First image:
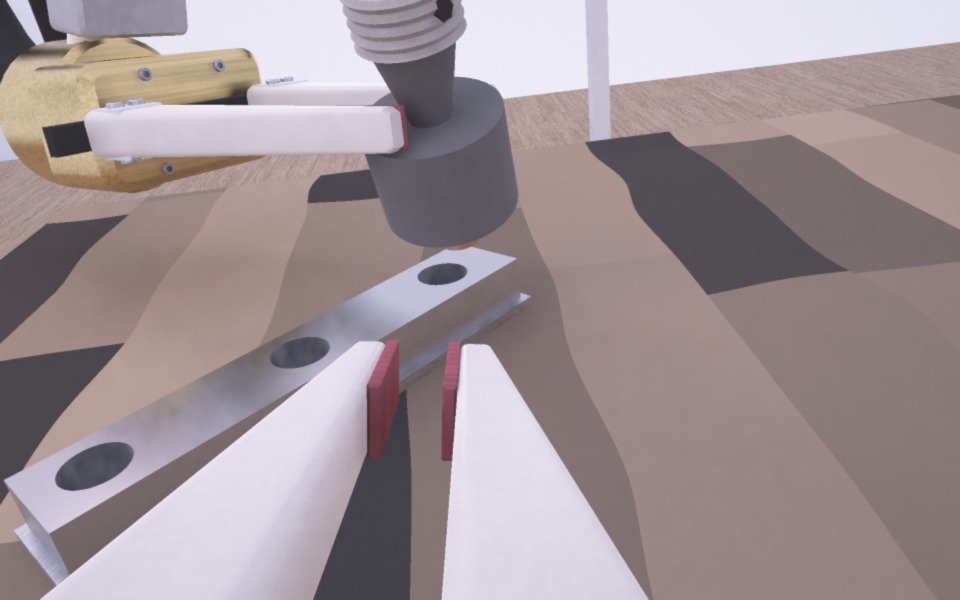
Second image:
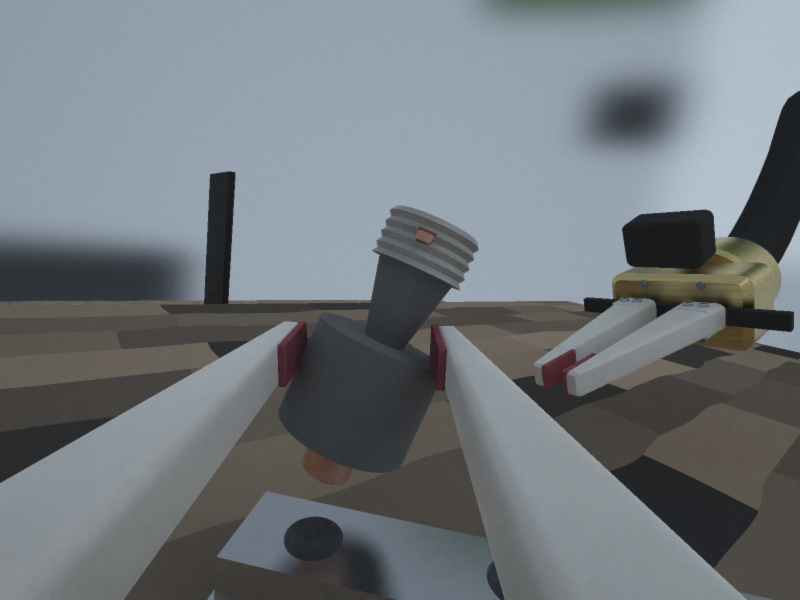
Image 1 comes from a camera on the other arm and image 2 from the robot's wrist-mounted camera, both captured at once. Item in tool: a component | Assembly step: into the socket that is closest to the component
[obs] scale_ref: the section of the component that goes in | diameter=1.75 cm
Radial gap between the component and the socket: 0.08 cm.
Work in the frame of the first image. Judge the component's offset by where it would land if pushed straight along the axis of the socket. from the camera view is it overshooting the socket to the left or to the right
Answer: to the right

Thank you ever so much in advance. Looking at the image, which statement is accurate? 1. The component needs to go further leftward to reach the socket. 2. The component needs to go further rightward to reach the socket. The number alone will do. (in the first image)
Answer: 1

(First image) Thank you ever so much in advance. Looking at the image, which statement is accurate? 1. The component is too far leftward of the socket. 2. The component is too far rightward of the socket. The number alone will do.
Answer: 2

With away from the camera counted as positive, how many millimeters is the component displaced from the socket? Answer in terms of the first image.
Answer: -6.7 mm

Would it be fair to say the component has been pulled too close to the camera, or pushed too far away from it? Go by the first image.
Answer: pulled

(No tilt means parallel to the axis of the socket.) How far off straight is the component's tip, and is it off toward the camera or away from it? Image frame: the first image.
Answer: 18°, away from the camera

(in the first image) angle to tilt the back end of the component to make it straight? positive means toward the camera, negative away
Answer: -18°

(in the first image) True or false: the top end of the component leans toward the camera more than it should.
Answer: True

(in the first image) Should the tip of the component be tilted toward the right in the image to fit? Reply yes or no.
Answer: no

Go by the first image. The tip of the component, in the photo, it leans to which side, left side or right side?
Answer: right

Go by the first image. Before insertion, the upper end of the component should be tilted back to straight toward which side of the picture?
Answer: Right
